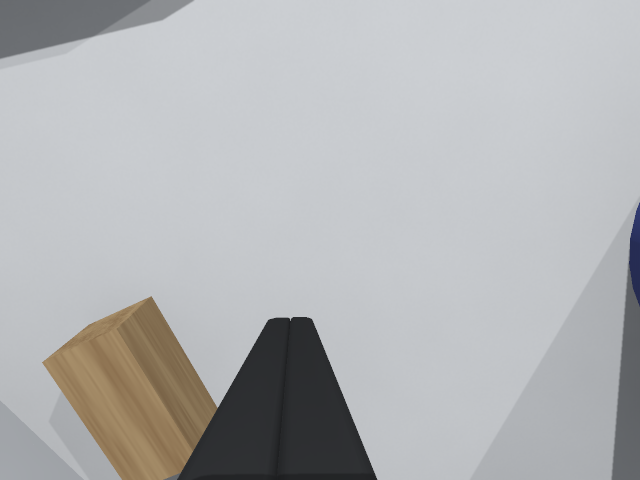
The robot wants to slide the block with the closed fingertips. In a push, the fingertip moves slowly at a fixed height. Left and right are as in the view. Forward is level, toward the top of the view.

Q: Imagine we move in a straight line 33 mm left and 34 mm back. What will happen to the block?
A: It slides, and turns clockwise by about 40° (seen from above).

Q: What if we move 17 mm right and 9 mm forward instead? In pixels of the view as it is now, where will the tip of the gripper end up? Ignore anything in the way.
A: [358, 294]
